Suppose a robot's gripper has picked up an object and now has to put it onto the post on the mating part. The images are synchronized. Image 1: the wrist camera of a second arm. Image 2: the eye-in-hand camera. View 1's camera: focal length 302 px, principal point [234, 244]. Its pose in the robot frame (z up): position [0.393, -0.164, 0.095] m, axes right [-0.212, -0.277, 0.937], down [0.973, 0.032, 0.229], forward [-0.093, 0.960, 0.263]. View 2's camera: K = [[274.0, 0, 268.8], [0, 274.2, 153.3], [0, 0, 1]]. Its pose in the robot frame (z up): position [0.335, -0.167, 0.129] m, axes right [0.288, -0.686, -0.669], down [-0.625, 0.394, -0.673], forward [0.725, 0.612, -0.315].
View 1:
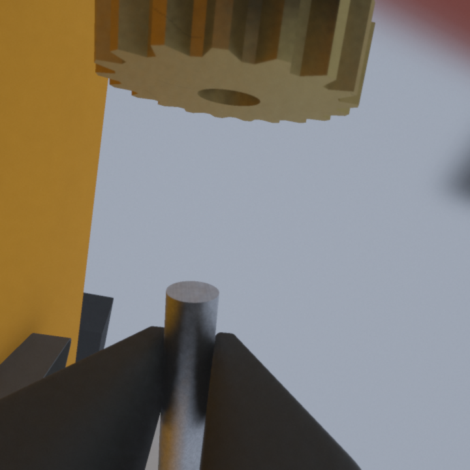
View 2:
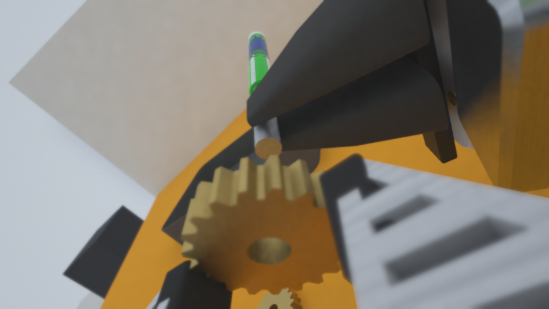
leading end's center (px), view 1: [229, 98]
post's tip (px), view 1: [193, 290]
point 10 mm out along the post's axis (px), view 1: [197, 229]
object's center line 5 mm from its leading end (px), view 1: [233, 57]
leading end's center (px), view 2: [267, 216]
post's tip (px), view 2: [268, 148]
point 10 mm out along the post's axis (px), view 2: [270, 169]
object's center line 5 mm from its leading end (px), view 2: [268, 235]
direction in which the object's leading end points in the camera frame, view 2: [-0.04, -0.59, 0.80]
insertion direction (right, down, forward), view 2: [-0.06, -0.60, 0.80]
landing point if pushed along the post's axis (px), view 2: [262, 142]
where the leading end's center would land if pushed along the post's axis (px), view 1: [212, 291]
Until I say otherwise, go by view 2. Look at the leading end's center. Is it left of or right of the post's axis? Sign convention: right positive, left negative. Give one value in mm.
-1.7
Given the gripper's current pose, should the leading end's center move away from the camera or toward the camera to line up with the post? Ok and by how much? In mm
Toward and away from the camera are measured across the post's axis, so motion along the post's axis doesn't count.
away, 2.5 mm
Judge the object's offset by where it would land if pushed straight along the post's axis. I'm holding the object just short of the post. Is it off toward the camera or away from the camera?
It's off toward the camera.
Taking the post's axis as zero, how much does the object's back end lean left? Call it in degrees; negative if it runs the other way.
+2
